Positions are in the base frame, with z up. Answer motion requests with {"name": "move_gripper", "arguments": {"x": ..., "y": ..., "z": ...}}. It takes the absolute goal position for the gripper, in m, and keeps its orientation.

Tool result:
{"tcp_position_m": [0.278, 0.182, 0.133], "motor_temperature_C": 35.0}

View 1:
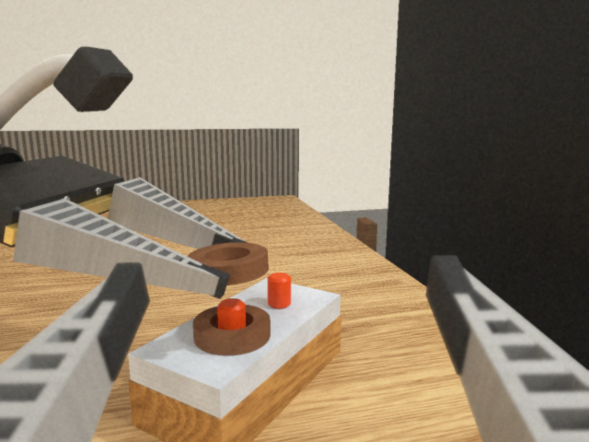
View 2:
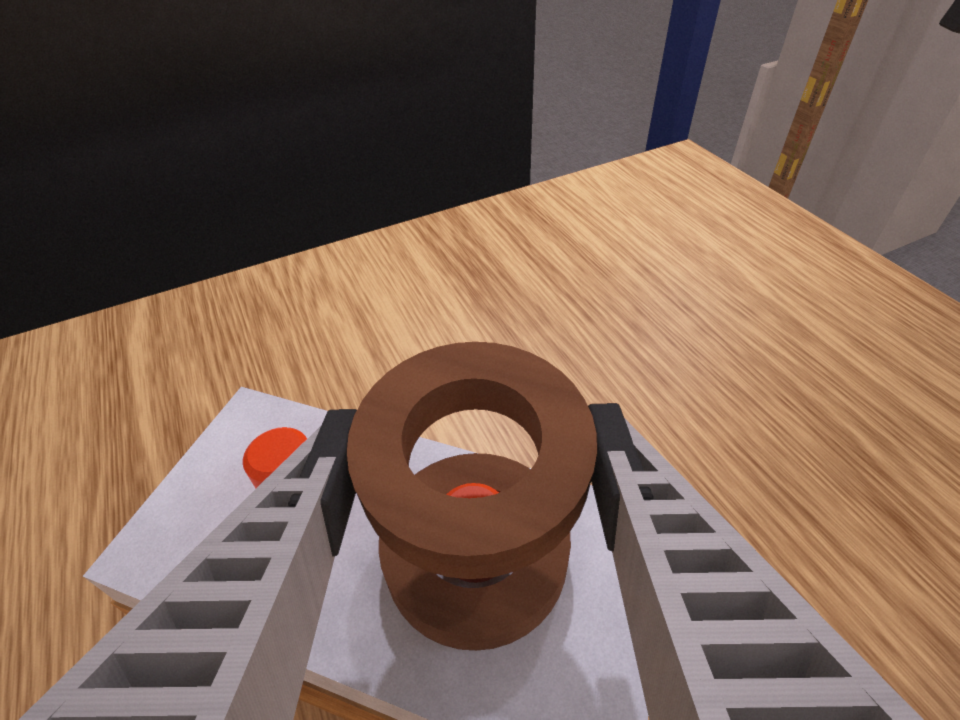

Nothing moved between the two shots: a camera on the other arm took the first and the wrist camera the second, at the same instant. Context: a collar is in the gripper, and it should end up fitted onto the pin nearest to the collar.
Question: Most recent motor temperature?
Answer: 35.0 C
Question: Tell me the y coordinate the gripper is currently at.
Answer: 0.182
